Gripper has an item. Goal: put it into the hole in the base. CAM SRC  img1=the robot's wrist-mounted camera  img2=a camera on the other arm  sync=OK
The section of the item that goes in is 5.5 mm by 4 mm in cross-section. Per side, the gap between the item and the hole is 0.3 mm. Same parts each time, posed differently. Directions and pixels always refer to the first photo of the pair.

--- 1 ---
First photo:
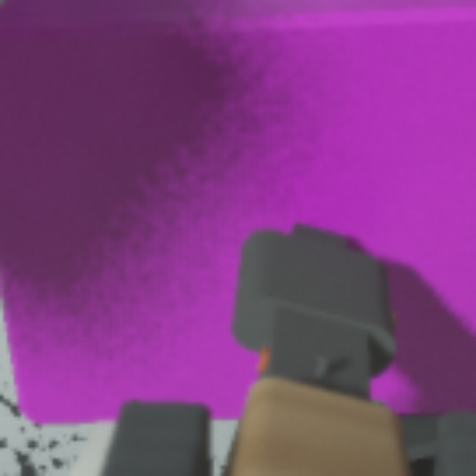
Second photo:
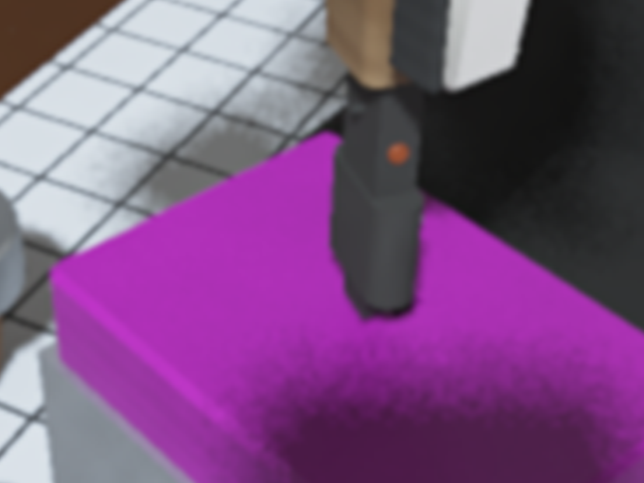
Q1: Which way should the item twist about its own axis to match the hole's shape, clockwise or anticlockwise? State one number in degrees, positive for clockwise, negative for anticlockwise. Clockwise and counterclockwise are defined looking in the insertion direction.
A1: -20
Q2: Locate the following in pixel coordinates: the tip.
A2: (314,243)
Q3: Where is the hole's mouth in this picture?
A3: (318,274)

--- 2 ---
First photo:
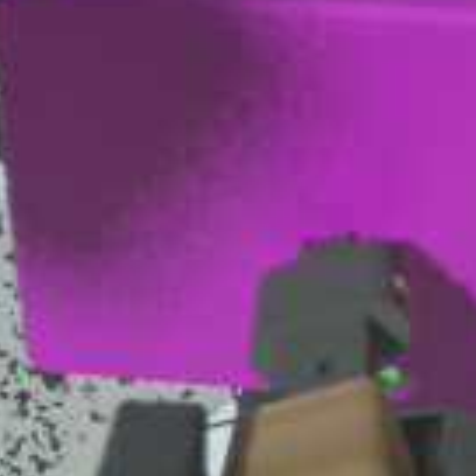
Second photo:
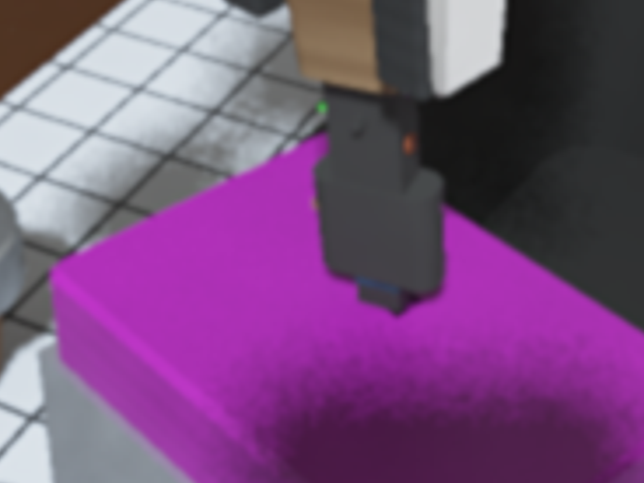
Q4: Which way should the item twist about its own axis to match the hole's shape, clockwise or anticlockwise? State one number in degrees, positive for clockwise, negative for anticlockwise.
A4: +21
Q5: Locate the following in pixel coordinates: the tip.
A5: (330,253)
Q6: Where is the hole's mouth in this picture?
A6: (330,260)

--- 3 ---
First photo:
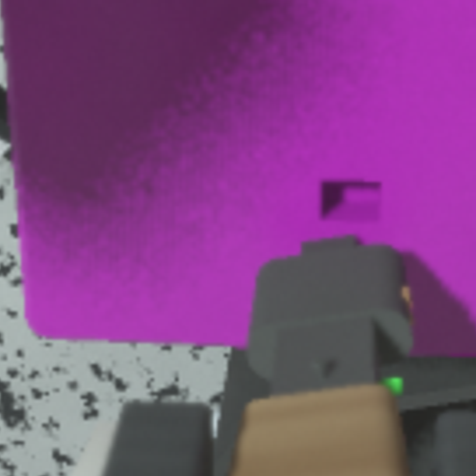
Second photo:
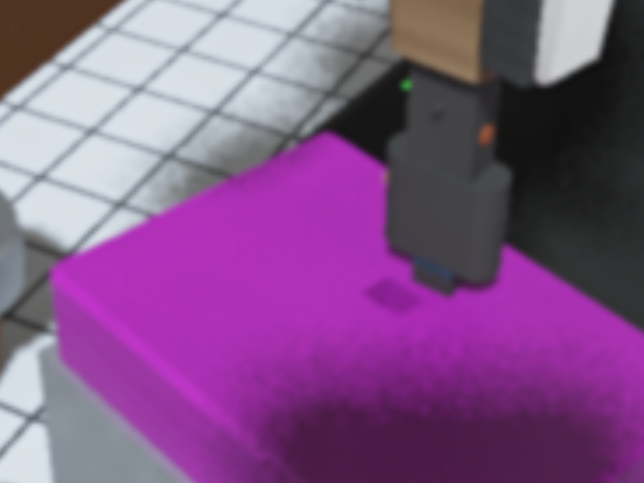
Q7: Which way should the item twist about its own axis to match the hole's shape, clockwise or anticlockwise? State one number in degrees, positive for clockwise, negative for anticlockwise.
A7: +11
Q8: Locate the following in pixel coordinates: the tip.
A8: (331,254)
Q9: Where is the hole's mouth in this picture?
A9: (350,201)

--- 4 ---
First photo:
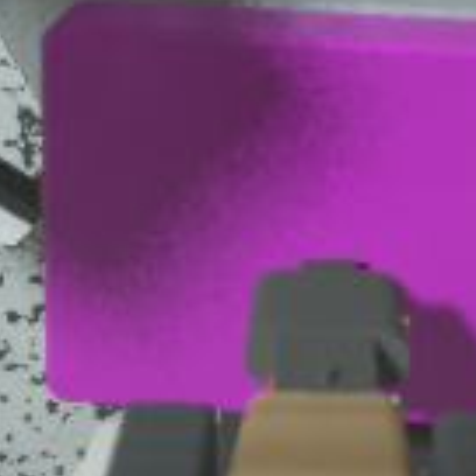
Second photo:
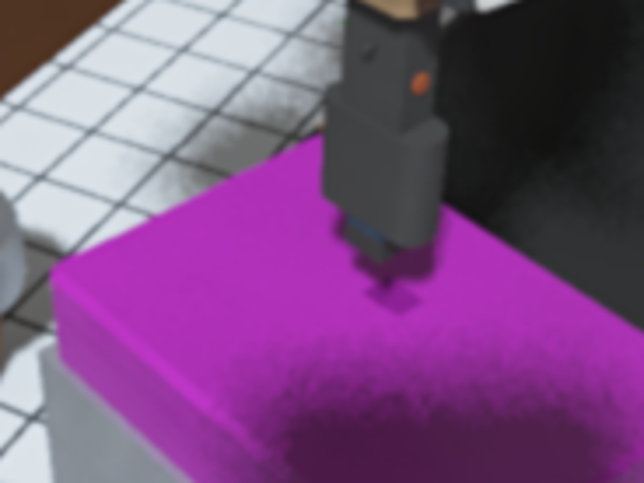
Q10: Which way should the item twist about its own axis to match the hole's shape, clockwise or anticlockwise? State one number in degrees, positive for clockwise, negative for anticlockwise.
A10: +2
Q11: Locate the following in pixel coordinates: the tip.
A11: (327,275)
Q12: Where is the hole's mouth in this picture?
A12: (342,279)
